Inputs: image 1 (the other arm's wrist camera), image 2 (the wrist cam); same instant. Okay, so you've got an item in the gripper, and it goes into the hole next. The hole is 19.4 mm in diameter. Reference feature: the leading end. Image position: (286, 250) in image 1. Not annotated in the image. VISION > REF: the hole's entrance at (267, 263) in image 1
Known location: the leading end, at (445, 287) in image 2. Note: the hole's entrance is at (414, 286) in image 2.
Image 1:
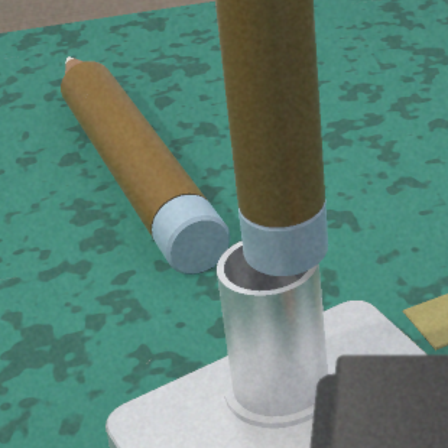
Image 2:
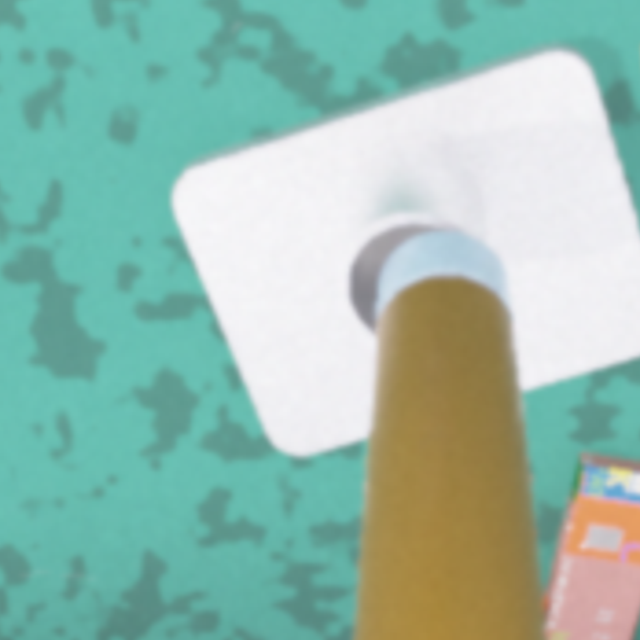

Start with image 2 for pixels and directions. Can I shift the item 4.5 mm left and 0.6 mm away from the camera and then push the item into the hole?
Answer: No. Swing the item's rear end 5 degrees towards the camera, pivoting on its leading end. Then make that move, and guide it straight in.
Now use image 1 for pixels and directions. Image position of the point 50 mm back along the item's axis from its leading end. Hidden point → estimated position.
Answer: (269, 57)
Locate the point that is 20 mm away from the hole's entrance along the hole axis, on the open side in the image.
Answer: (259, 186)
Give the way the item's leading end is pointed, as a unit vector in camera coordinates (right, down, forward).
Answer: [0.02, 0.86, 0.51]
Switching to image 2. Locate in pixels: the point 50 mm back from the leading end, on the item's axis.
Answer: (448, 487)
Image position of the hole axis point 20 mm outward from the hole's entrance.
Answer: (412, 342)
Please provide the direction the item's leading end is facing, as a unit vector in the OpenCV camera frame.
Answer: [0.00, -0.45, 0.89]
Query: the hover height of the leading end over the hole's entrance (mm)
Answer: 2.0 mm
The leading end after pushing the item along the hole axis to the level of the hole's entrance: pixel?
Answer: (444, 282)
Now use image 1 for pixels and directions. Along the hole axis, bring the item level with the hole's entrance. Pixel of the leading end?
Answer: (287, 257)
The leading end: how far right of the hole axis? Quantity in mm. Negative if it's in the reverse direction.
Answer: 4.4
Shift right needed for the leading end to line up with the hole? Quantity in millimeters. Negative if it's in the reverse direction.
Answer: -4.4
